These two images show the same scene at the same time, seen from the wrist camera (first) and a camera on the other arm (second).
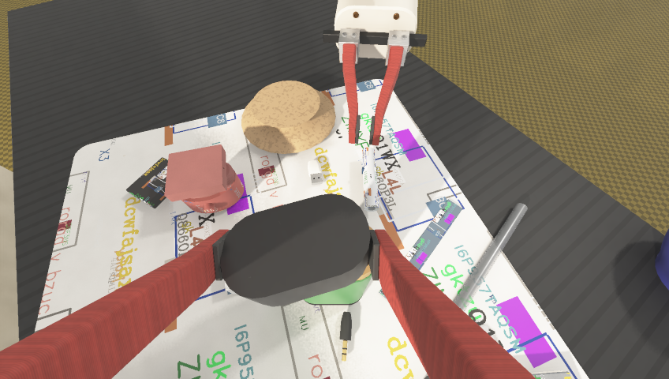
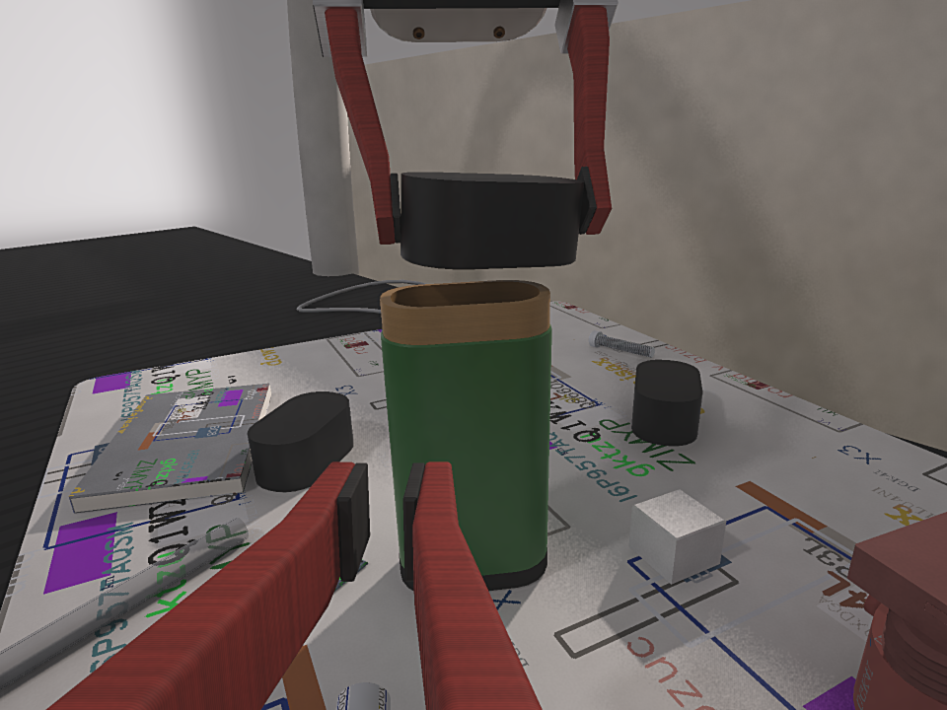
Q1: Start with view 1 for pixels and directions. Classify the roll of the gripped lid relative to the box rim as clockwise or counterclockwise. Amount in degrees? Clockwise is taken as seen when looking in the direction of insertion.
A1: Counterclockwise, 15 degrees

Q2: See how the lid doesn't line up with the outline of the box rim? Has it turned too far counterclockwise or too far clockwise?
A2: counterclockwise

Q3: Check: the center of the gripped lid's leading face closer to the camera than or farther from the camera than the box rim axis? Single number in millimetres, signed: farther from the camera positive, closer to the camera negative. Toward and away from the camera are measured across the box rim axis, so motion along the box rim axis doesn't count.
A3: -6

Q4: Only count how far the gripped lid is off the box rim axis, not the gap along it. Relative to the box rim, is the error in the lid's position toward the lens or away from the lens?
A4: Toward the lens

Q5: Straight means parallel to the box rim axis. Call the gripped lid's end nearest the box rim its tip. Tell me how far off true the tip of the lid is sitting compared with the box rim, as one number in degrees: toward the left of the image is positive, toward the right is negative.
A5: -4°

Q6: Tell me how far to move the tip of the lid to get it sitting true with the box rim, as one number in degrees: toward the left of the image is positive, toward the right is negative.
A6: 4°

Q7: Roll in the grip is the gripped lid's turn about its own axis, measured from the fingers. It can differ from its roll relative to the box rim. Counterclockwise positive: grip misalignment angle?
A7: +15°

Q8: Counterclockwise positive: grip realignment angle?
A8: -15°
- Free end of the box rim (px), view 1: [327, 246]
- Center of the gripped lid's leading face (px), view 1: [307, 258]
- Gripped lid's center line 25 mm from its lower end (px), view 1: [295, 241]
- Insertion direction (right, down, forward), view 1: [0.00, 0.52, 0.86]
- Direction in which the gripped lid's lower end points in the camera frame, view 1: [0.08, 0.51, 0.85]
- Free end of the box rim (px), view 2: [465, 293]
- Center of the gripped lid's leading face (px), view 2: [489, 257]
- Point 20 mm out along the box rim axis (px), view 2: [463, 231]
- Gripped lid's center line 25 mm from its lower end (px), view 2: [494, 180]
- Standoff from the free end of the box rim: 10 mm
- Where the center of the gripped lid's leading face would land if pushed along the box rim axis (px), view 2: [490, 285]
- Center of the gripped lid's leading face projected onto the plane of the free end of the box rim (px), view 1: [308, 263]
